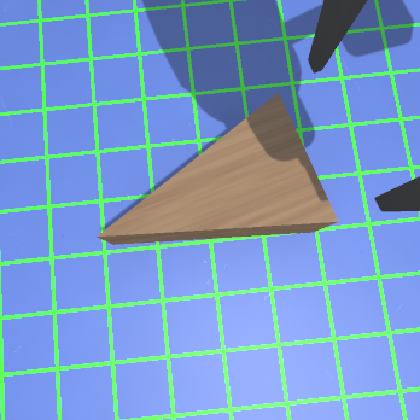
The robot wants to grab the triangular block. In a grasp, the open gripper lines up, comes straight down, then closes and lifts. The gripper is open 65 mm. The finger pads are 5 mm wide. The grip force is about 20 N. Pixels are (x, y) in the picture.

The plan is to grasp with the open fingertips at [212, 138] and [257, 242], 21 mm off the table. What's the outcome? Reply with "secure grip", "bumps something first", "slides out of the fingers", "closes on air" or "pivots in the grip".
secure grip
